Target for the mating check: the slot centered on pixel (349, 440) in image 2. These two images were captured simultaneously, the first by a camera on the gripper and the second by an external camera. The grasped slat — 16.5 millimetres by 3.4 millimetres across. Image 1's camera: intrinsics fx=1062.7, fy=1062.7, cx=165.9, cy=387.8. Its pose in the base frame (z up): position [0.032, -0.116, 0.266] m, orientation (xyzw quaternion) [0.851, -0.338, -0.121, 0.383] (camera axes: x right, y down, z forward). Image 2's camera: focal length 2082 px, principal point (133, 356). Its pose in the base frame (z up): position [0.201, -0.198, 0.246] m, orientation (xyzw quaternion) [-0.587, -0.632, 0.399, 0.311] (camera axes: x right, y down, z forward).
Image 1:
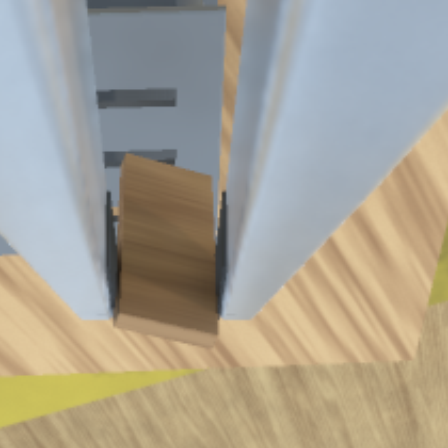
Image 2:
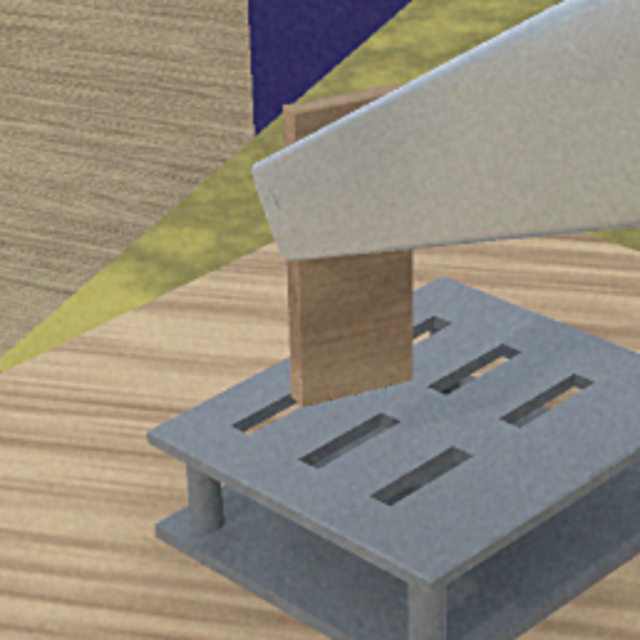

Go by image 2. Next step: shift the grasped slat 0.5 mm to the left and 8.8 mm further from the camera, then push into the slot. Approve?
Not yet. Tilt the grasped slat's back end 4 degrees nearer to the camera, pivoting on its tip. Twist it 18 degrees anticlockwise, as seen from its back end. Then make that move, and push it straight in.

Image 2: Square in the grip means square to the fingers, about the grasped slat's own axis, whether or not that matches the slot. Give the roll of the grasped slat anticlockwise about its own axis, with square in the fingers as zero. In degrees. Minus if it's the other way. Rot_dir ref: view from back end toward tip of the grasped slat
-18
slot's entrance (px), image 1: (132, 159)
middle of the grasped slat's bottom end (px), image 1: (166, 171)
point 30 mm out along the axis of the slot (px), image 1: (137, 258)
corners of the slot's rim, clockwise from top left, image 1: (88, 152), (175, 149), (175, 165), (89, 168)
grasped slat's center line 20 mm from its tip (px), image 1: (166, 244)
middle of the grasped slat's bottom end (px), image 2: (352, 389)
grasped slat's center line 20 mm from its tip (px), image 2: (350, 250)
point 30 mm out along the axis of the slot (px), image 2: (344, 247)
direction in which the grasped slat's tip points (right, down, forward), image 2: [0.06, 0.90, 0.43]
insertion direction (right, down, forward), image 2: [0.07, 0.87, 0.49]
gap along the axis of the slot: 13.5 mm
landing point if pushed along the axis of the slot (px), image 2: (354, 474)
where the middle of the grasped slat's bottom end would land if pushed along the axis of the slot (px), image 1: (162, 129)

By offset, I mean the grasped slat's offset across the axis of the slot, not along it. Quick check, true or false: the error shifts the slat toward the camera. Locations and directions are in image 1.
True

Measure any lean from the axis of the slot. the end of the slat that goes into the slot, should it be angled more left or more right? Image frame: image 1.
left

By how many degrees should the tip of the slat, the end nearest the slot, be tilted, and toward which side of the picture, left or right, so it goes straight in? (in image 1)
3° to the left
